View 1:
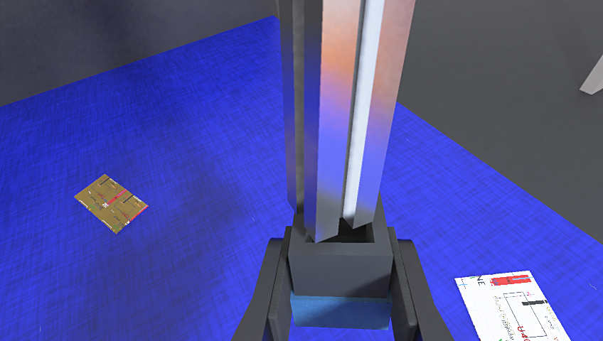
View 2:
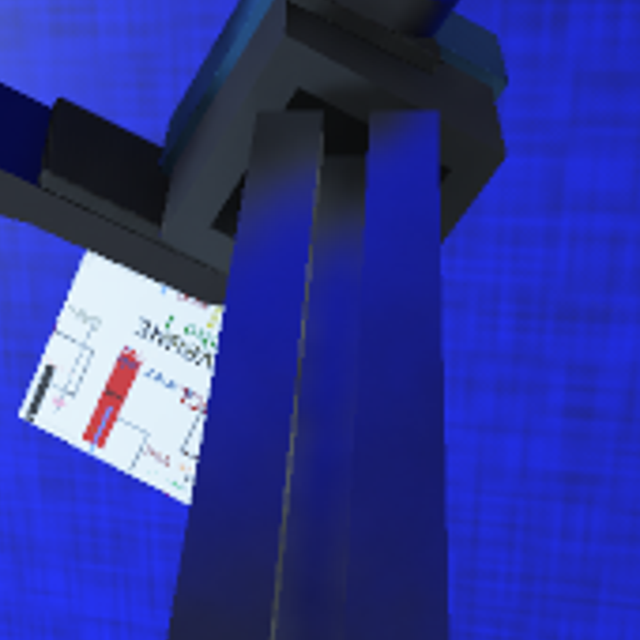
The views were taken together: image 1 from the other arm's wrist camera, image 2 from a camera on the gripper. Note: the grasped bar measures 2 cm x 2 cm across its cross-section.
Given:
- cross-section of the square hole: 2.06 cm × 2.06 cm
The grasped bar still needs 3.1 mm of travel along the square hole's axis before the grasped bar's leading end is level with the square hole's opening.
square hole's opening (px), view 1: [338, 217]
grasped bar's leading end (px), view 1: [328, 210]
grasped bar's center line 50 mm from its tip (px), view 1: [339, 45]
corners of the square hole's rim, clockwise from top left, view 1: [308, 197], [367, 196], [374, 243], [304, 242]
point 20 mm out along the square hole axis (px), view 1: [337, 167]
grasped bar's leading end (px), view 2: [343, 189]
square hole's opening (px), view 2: [327, 199]
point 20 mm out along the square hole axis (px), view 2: [327, 279]
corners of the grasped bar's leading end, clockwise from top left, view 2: [257, 110], [437, 111], [425, 265], [257, 261]
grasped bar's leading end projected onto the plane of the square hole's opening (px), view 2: [343, 178]
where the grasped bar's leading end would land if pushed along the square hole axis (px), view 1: [328, 217]

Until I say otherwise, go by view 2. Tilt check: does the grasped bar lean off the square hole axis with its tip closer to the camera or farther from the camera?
closer

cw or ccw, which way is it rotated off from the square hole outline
ccw

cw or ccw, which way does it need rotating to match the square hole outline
cw

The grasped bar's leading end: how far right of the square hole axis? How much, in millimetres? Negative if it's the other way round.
2

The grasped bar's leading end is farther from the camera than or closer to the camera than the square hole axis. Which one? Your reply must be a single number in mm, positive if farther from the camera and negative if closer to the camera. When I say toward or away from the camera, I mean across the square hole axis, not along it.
-3

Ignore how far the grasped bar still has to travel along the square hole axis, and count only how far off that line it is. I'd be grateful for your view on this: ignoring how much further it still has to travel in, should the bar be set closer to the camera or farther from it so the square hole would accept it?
farther

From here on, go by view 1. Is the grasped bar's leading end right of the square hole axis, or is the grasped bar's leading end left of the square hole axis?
left

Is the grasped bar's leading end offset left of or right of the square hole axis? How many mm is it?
left, 3 mm
